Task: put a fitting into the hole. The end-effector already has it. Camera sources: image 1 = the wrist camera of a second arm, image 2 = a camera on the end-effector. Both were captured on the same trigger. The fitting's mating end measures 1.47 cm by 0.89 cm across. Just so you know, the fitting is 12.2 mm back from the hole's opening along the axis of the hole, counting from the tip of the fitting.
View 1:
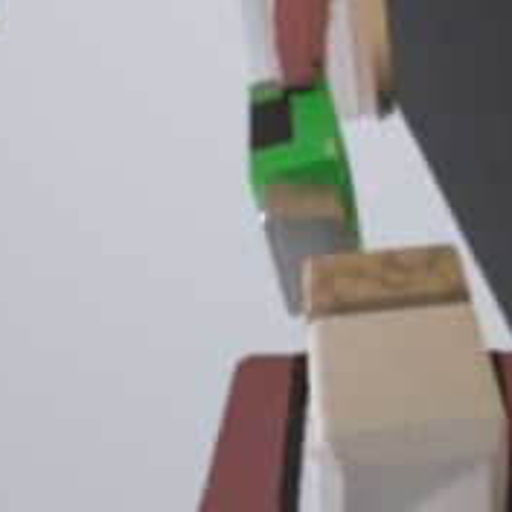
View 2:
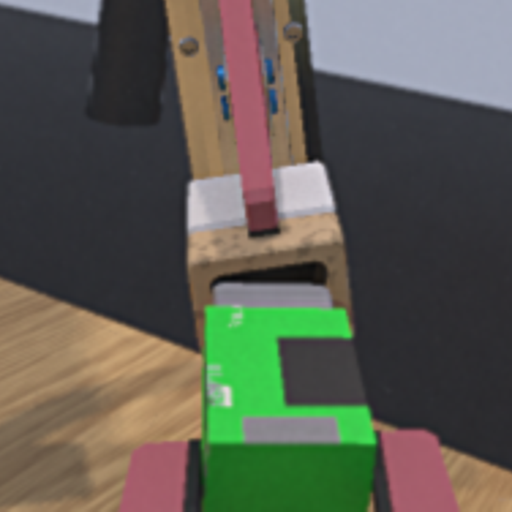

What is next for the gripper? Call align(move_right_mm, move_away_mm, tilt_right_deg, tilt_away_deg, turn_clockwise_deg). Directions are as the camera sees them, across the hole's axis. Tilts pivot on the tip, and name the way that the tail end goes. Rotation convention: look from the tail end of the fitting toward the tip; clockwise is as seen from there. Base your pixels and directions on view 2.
align(0.6, 6.6, 0, 0, -11)
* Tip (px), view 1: [312, 260]
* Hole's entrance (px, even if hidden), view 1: [383, 336]
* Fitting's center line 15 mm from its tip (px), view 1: [305, 181]
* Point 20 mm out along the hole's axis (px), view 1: [363, 215]
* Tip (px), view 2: [269, 315]
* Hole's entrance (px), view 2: [272, 302]
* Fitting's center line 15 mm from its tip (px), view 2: [278, 400]
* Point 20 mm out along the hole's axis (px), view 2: [284, 405]
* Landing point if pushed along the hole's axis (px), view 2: [262, 259]
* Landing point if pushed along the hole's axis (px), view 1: [318, 338]
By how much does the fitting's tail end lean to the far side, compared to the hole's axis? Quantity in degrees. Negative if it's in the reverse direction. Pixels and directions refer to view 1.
0
